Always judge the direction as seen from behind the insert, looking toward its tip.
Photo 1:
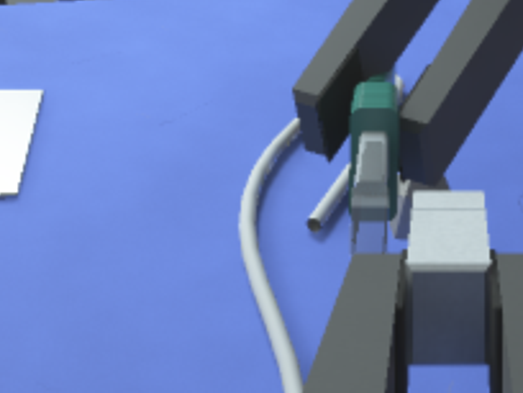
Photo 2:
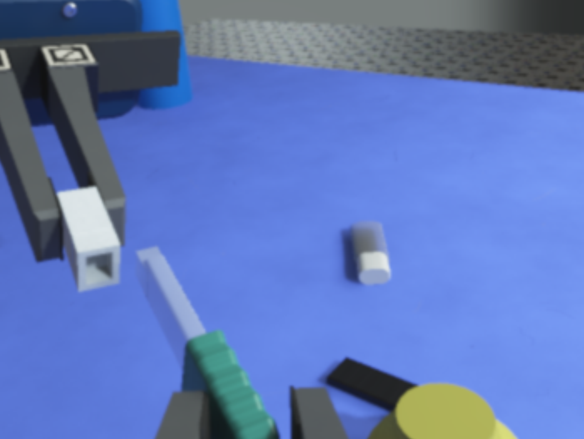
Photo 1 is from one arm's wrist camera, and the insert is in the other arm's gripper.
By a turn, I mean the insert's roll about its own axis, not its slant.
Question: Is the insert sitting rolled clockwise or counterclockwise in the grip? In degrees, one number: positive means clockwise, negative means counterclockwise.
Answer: 8
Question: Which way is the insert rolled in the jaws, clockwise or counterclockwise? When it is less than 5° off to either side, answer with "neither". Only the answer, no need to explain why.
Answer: Clockwise
